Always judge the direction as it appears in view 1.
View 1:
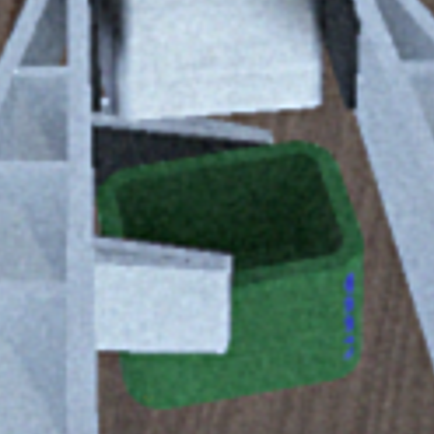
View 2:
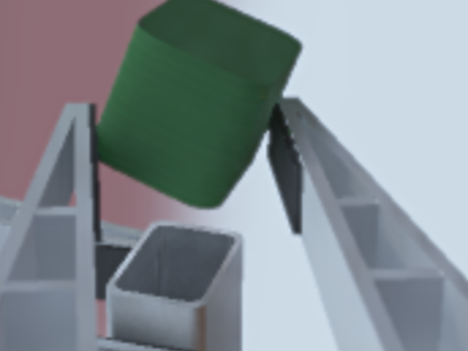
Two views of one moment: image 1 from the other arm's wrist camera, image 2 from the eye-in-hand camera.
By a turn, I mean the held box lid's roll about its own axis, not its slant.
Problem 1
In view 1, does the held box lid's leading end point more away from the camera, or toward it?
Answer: Toward
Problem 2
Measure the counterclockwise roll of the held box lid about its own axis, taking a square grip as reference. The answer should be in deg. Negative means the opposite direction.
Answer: 22
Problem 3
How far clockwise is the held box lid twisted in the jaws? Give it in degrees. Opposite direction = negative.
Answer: -22
